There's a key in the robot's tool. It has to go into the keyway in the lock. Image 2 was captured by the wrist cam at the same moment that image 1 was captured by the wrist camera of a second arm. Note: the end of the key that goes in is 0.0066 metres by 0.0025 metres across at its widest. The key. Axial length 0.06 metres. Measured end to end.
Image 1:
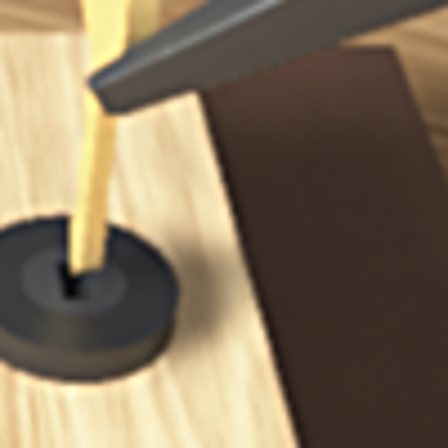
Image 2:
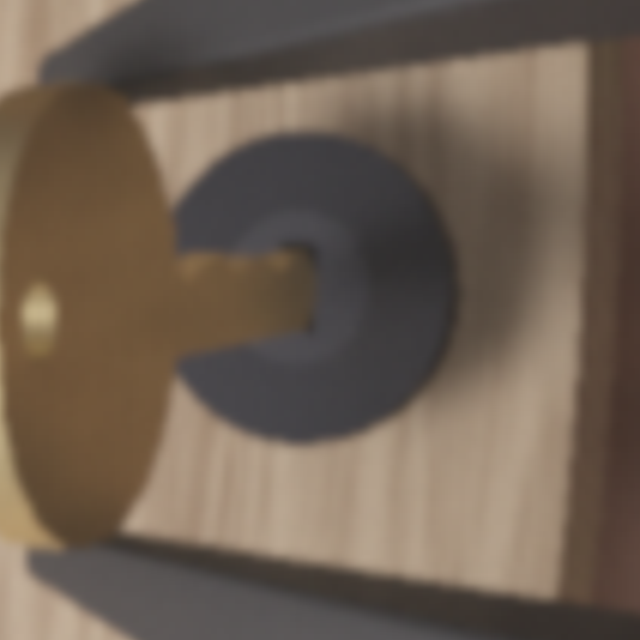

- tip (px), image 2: [302, 286]
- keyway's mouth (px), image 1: [72, 281]
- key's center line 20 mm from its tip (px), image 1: [97, 142]
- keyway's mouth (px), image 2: [297, 287]
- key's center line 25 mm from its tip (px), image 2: [200, 299]
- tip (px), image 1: [83, 266]
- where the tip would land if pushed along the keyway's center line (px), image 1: [81, 280]

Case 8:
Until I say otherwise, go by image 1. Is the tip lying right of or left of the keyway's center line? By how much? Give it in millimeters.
1 mm right

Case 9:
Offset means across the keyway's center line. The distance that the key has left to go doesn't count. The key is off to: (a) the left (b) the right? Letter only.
b
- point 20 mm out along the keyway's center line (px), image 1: [88, 151]
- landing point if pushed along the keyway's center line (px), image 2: [309, 287]
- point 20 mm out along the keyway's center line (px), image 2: [225, 278]
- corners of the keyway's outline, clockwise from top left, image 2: [280, 241], [318, 243], [313, 333], [276, 331]
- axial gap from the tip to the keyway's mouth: 2 mm

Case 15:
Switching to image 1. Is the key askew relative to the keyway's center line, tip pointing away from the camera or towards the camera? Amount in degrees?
4° away

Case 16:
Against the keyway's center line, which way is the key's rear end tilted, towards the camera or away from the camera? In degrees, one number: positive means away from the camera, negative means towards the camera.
-4

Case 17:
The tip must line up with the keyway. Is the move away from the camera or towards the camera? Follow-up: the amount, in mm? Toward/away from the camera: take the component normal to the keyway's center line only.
0 mm
